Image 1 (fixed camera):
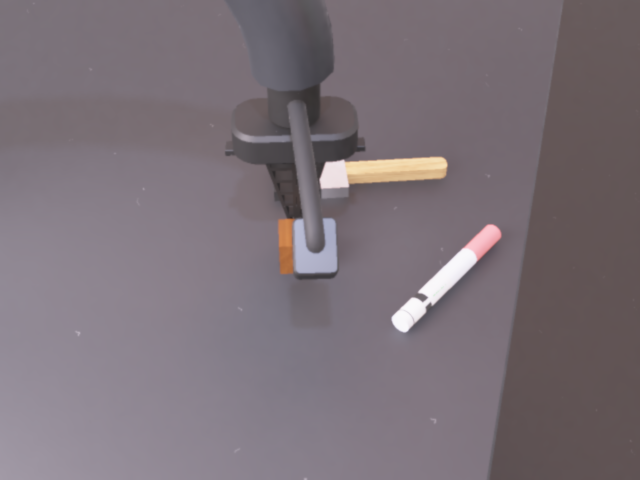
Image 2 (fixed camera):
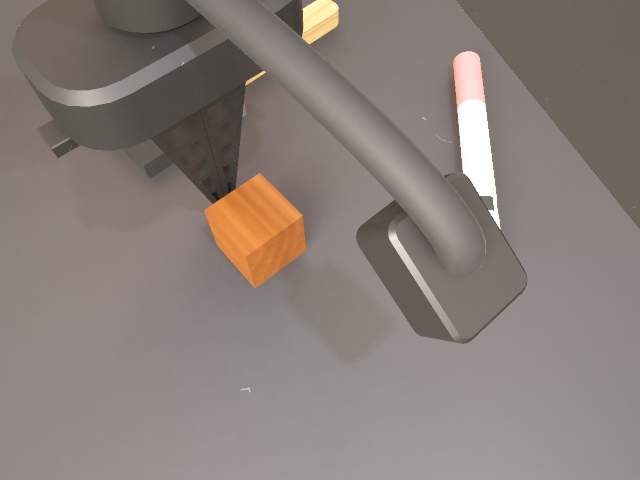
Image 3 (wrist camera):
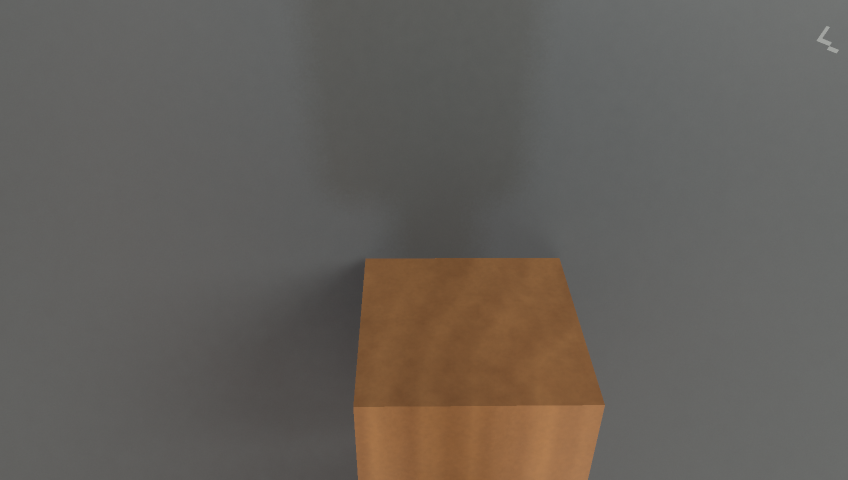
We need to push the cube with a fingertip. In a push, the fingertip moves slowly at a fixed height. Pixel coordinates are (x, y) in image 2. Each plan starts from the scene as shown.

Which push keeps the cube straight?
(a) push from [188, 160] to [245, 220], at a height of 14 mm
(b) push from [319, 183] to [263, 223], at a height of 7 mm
(a)

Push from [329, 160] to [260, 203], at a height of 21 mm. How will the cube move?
It slides, and turns counterclockwise by about 15° (seen from above).

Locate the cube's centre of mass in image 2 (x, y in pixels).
[257, 231]

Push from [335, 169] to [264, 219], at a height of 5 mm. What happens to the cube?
It slides, and turns counterclockwise by about 15° (seen from above).

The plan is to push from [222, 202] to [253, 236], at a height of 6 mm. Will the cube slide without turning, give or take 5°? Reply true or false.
true

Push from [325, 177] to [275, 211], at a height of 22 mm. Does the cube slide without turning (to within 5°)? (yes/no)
yes

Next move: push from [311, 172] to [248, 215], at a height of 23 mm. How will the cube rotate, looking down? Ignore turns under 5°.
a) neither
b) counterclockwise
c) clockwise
b

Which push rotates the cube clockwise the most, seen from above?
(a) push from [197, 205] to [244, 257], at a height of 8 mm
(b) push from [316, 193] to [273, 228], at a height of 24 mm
(b)
